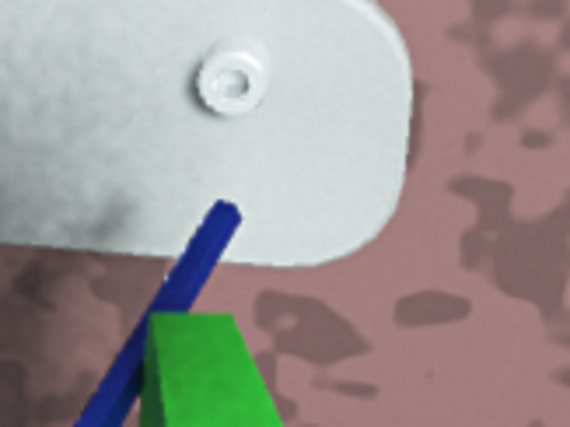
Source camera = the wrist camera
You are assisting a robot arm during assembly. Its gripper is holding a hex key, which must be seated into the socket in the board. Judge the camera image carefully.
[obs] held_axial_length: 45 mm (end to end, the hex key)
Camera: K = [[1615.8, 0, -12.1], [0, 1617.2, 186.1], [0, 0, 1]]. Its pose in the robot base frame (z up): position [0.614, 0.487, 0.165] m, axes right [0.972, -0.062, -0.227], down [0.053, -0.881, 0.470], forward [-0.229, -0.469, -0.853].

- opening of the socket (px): [232, 85]
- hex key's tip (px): [226, 213]
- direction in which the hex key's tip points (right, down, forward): [0.42, -0.50, 0.76]
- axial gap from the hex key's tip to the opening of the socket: 28 mm
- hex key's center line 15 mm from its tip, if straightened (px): [205, 309]
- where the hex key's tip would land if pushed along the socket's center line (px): [255, 75]
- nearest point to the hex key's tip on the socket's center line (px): [199, 224]

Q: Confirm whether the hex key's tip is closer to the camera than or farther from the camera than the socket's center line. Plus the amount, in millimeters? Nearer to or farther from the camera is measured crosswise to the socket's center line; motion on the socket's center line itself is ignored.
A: 2 mm closer

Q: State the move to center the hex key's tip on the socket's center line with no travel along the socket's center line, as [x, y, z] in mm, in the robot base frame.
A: [-2.2, -1.2, 0.0]

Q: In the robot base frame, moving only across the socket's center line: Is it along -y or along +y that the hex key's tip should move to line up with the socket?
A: -y

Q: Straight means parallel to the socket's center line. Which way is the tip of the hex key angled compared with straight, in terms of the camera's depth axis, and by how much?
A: Toward the camera, 6°

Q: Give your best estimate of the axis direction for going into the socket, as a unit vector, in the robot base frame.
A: [0.00, 0.00, -1.00]

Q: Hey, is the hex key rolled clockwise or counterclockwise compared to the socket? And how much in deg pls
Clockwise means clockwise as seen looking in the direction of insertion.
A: Unclear from this view: probably between 6° clockwise and 22° counterclockwise. A closer look or another angle would help.
